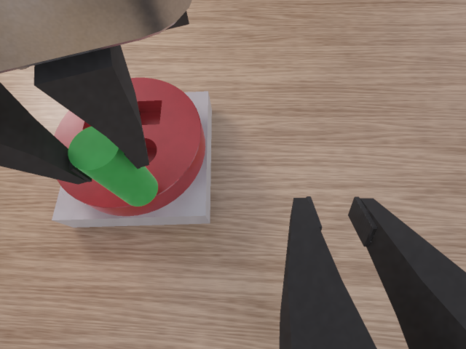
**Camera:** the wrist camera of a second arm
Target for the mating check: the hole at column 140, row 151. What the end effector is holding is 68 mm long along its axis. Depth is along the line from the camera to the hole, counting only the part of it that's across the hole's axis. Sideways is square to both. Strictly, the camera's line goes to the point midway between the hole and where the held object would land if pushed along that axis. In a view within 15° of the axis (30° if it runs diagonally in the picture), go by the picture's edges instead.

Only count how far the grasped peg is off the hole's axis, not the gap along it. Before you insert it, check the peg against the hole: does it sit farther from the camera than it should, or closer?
Closer
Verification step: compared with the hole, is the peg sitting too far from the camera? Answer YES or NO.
NO
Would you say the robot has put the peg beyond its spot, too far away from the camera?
No
